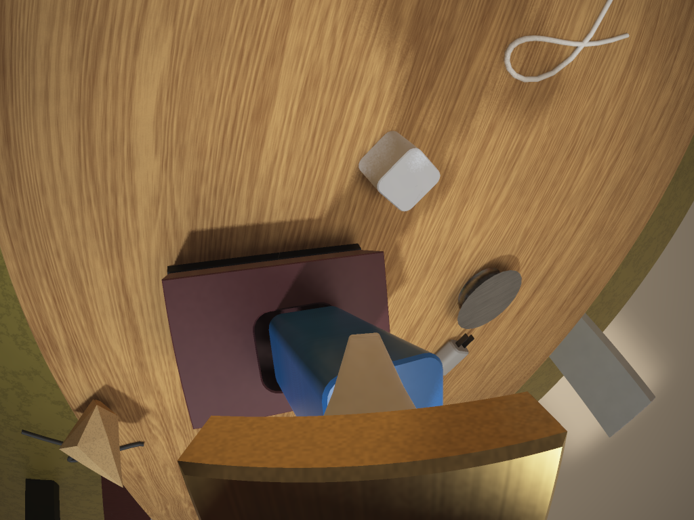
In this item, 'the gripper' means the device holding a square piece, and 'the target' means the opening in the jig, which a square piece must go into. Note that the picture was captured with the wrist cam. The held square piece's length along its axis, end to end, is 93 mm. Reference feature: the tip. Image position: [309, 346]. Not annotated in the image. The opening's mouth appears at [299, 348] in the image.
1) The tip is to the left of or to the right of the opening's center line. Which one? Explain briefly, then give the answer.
Tip at [309, 346], opening at [299, 348]
Gap along the axis ≈ 1.1 mm
Pushed straight in, it lands at [309, 346]
Its miss has a component of 9.2 px right
Scale that way ≈ 1.79 px/mm
Offset = 9.2 / 1.79 = 5.1 mm
=> right
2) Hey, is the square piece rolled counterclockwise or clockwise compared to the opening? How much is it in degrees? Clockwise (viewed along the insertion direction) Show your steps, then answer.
Across its tip, its midline runs from [273, 353] to [343, 340]
Matched to the opening, that would run from [274, 353] to [343, 340]
So it's rolled about 1° clockwise
=> 1° clockwise
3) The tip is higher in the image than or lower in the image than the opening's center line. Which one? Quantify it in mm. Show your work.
Tip at [309, 346], opening at [299, 348]
Gap along the axis ≈ 1.1 mm
Pushed straight in, it lands at [309, 346]
Its miss has a component of 1.6 px toward the top of the picture
Scale that way ≈ 1.75 px/mm
Offset = 1.6 / 1.75 = 0.9 mm
=> 0.9 mm higher
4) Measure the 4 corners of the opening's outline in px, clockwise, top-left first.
[252, 314], [335, 301], [343, 378], [265, 394]
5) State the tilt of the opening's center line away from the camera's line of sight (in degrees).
22
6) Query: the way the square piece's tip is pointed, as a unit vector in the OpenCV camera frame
[-0.37, -0.05, 0.93]
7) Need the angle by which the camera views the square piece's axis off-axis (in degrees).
23
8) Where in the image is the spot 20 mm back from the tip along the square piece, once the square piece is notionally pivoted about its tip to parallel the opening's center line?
[320, 358]
